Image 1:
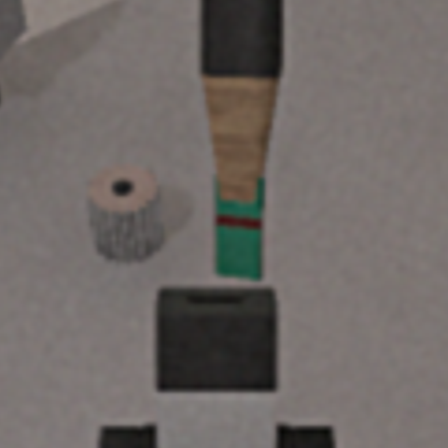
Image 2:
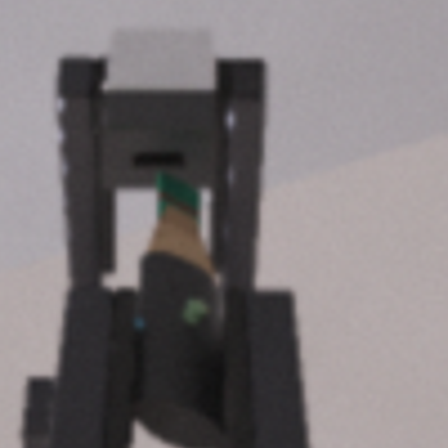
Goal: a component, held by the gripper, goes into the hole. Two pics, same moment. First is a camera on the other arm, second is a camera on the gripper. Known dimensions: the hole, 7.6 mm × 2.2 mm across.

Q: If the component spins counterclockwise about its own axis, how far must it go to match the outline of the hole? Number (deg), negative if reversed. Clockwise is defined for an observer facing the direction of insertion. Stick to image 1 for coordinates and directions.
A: 31

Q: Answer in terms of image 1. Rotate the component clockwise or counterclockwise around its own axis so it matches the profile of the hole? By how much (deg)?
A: counterclockwise, 31°

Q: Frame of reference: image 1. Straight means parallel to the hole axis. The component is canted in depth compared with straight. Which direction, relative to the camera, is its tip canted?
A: Toward the camera

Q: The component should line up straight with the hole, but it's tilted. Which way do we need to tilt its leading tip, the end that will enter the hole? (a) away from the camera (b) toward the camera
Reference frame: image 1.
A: a

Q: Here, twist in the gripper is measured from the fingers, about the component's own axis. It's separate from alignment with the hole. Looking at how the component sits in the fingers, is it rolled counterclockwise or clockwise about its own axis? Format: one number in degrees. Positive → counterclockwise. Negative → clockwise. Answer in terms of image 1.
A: -31

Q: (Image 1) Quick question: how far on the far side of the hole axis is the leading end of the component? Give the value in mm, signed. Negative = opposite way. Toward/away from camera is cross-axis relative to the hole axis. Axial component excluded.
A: -1.6

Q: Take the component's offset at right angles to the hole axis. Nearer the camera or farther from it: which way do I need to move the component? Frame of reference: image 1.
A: Farther from it.
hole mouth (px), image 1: (216, 299)
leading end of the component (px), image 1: (238, 277)
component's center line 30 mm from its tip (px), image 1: (241, 38)
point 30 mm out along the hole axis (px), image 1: (216, 68)
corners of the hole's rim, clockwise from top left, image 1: (187, 296), (245, 296), (245, 302), (187, 302)
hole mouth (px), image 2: (159, 160)
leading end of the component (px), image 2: (179, 184)
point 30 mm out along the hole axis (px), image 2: (155, 287)
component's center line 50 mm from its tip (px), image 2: (179, 389)
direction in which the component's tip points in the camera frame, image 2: [0.00, -0.48, 0.88]
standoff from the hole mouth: 3.6 mm
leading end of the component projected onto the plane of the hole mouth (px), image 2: (179, 170)
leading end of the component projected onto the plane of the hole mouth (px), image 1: (238, 303)

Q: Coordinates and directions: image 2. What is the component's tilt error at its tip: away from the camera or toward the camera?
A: The tip is off by 6° away from the camera.
